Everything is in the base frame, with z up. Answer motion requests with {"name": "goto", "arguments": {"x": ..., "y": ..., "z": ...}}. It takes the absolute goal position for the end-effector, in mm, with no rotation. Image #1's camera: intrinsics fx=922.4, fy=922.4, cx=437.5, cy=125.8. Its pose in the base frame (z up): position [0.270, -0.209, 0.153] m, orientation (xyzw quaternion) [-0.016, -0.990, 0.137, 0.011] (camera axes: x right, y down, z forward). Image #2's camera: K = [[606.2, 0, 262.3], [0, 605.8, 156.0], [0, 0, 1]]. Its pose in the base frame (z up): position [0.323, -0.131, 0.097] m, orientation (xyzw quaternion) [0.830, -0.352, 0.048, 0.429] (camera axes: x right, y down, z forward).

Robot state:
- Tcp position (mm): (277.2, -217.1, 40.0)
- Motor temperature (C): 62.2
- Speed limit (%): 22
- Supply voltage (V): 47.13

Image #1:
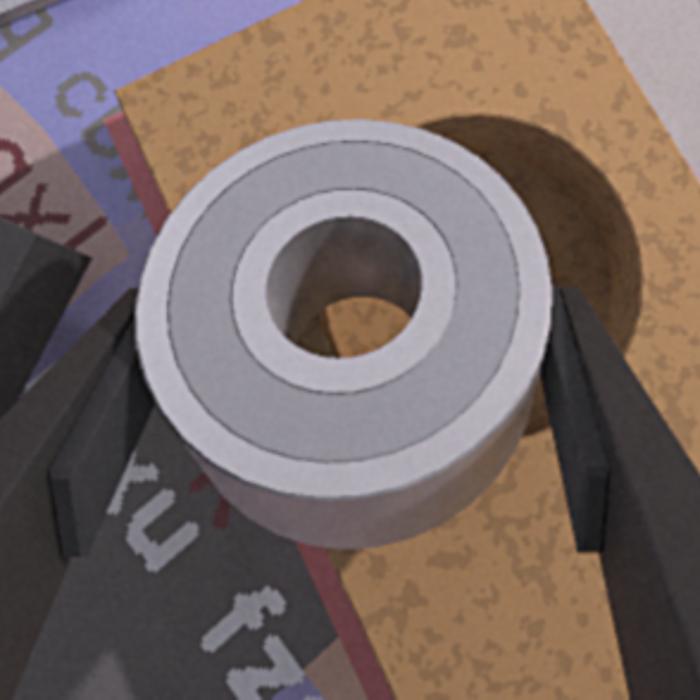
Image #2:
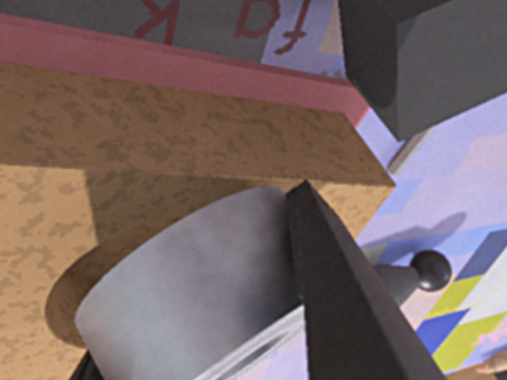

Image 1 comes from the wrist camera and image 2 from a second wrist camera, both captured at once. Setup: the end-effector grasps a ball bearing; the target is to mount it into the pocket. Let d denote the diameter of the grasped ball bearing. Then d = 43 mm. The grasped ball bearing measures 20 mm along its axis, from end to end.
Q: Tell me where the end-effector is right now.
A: (277.2, -217.1, 40.0)
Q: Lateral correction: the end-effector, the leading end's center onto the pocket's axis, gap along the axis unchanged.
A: {"name": "goto", "arguments": {"x": 261.7, "y": -228.1, "z": 40.0}}
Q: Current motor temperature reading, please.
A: 62.2 C
